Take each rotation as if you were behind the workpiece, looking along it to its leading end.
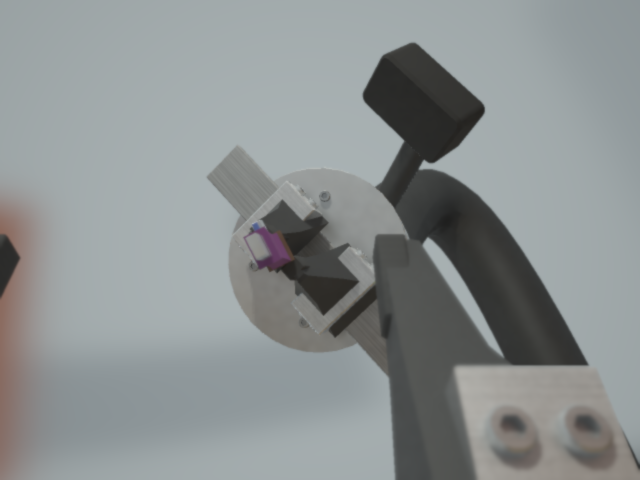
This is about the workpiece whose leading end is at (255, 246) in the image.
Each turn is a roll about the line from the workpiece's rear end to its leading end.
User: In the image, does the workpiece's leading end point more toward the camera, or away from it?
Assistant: Toward
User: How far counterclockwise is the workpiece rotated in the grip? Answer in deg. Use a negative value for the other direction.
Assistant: 15.5
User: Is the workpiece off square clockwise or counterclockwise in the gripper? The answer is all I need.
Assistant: Counterclockwise
